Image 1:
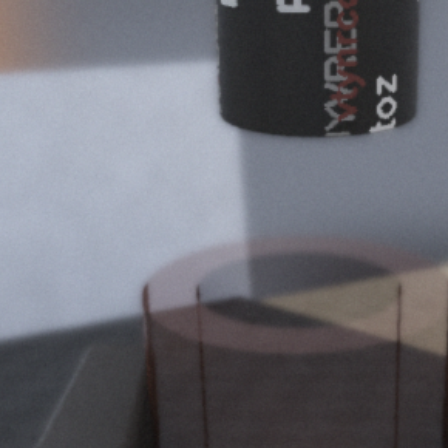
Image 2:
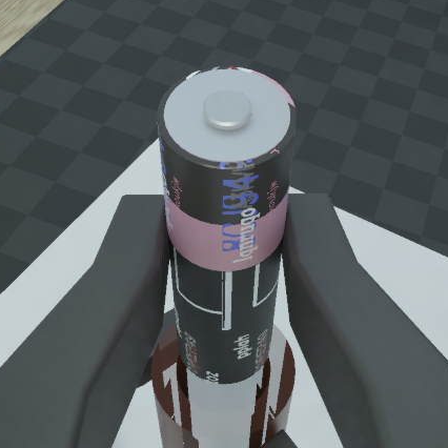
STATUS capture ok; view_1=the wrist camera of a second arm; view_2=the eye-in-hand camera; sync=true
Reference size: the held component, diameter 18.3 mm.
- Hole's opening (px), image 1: x=298, y=287
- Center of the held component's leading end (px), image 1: x=318, y=115
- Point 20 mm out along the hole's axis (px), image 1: x=295, y=85
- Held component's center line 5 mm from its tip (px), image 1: x=317, y=60
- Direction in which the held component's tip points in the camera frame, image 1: [0.00, 0.90, 0.44]
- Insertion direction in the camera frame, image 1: [0.00, 0.90, 0.44]
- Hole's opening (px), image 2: x=223, y=368
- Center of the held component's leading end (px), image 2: x=224, y=341
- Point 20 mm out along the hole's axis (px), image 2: x=224, y=324
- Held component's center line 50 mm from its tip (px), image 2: x=226, y=184
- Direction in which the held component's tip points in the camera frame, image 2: [-0.03, 0.61, 0.79]
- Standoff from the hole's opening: 17.5 mm
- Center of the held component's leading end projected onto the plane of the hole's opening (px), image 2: x=223, y=378
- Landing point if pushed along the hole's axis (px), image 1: x=319, y=292
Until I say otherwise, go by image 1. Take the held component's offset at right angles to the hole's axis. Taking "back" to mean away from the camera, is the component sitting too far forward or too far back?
too far forward
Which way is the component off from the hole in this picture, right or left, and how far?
Right, 2.0 mm
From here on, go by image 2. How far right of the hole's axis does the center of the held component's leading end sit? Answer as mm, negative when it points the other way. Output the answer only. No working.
0.1
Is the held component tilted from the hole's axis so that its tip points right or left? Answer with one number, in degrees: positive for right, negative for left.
0
